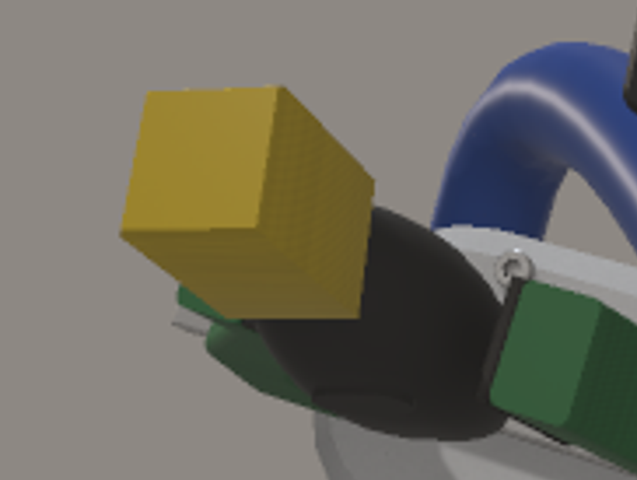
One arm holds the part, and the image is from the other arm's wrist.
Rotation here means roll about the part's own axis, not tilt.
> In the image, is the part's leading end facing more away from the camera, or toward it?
Toward

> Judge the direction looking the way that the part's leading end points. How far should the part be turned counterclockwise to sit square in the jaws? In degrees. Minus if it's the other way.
15.6

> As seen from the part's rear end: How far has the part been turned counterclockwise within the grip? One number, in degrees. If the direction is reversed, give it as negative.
-15.6
